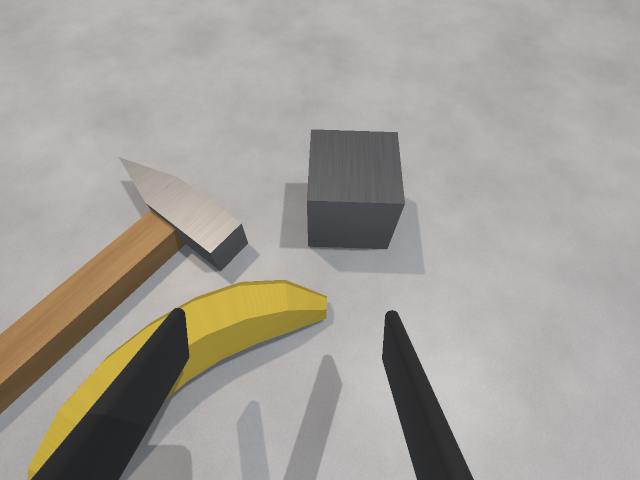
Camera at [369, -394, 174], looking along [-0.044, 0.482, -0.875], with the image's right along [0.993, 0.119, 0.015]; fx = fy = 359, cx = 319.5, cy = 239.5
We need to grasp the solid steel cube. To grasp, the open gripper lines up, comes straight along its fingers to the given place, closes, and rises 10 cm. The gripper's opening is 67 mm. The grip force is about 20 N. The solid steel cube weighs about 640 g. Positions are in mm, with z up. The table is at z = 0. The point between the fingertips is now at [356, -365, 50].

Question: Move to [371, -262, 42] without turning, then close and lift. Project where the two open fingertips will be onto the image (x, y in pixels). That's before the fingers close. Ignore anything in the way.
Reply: [283, 137] and [416, 139]

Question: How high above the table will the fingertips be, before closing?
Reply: 42 mm

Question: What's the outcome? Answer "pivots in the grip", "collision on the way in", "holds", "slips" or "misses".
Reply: holds
